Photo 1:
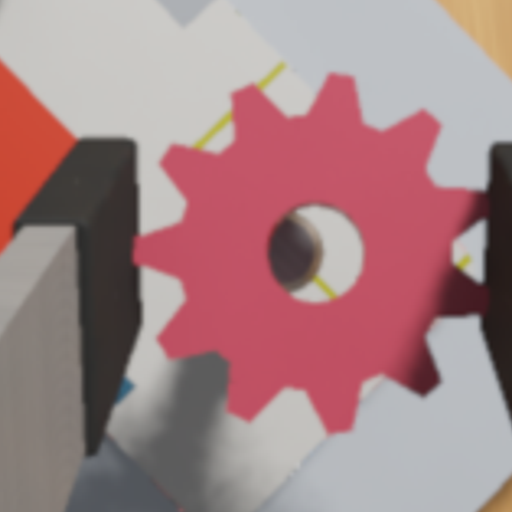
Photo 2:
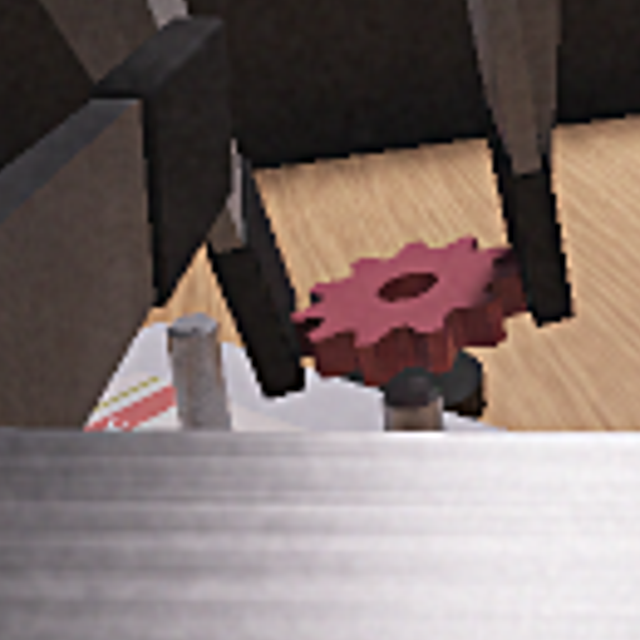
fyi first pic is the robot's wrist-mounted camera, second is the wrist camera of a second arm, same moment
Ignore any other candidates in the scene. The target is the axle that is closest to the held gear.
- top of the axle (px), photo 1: x=283, y=251
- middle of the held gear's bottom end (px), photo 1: x=315, y=254
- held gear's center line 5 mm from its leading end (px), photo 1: x=315, y=252
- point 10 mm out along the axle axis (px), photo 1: x=292, y=246
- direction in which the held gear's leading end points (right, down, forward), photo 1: [0.00, 0.08, 1.00]
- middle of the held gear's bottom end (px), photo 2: x=416, y=324
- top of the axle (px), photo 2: x=410, y=388
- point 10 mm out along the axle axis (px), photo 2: x=405, y=342
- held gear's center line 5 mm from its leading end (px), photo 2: x=410, y=301
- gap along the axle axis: 14.1 mm
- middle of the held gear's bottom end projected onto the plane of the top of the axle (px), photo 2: x=423, y=389
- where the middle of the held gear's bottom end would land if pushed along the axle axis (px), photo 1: x=300, y=260
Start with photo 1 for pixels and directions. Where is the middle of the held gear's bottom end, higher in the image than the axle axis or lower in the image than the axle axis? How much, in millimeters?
lower, 1.3 mm
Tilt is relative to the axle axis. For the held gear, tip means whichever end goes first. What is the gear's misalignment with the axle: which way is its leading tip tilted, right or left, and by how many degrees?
Right, 8.2 degrees
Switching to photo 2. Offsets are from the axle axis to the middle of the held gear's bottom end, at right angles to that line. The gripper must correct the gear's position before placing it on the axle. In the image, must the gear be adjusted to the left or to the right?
To the left
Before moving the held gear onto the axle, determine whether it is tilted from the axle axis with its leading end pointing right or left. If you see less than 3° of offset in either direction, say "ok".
right
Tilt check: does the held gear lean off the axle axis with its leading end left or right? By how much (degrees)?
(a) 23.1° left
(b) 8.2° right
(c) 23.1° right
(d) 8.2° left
b
